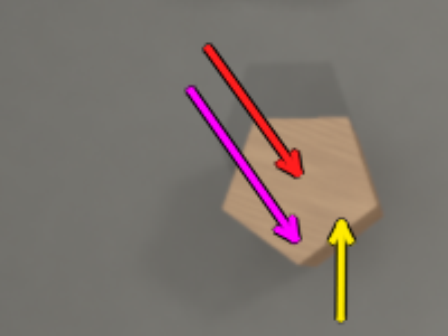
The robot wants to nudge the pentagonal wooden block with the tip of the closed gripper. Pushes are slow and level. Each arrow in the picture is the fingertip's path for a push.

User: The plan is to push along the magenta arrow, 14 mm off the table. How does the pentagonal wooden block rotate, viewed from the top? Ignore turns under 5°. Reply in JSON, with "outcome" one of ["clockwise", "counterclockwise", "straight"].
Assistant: {"outcome": "counterclockwise"}
